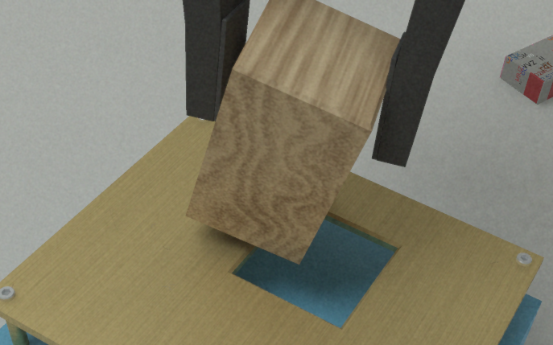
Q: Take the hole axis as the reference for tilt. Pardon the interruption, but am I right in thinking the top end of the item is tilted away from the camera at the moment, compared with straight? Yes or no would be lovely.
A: No

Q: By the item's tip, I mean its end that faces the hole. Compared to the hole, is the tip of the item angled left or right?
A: Left.

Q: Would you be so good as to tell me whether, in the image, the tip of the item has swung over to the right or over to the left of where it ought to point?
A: It has swung 13.4° over to the left.

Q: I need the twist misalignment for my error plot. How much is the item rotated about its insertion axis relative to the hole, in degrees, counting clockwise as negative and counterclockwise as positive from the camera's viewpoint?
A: 15.2°

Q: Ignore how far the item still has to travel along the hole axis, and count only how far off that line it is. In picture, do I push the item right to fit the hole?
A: Yes

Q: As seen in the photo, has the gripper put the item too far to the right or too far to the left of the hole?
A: It has put it too far to the left.

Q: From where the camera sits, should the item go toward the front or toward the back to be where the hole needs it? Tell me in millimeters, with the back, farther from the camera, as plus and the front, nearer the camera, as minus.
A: -20 mm
